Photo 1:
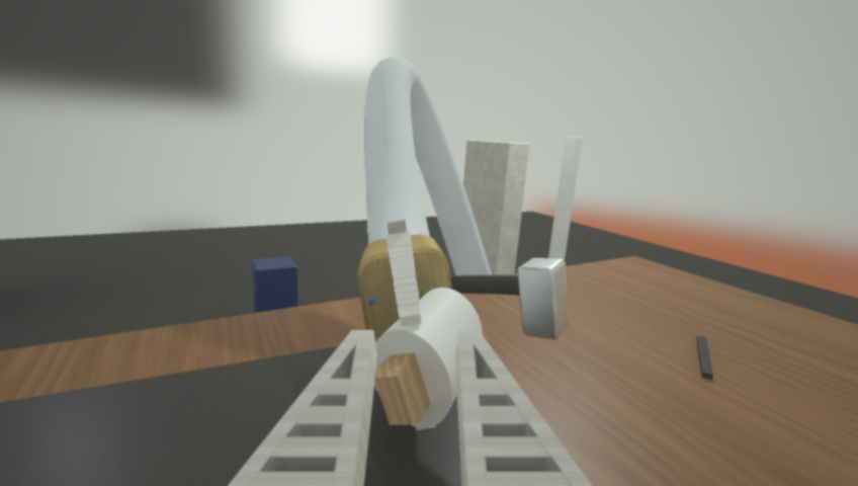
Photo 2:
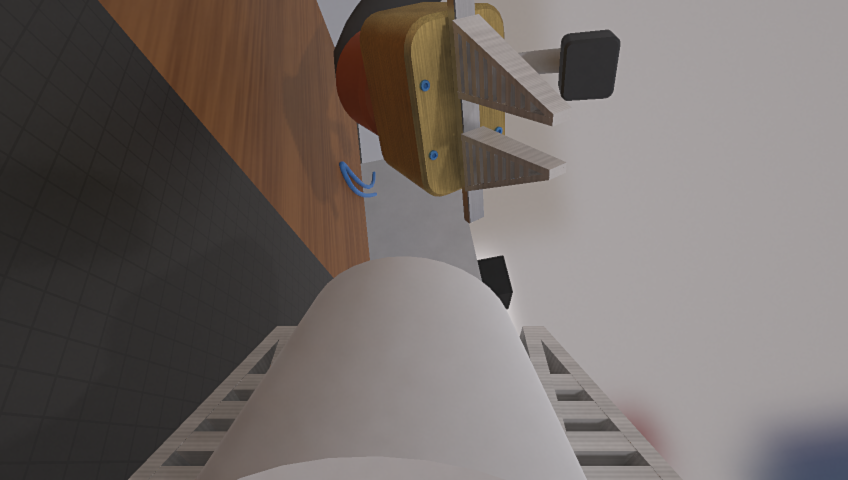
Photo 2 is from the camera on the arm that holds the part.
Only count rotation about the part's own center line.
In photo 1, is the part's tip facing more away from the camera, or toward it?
Toward
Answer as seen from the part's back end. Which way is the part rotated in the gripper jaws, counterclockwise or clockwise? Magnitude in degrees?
10° clockwise
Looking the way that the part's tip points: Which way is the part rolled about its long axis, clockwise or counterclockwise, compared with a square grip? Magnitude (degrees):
10° clockwise
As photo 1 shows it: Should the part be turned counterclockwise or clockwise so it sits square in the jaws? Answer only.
Clockwise
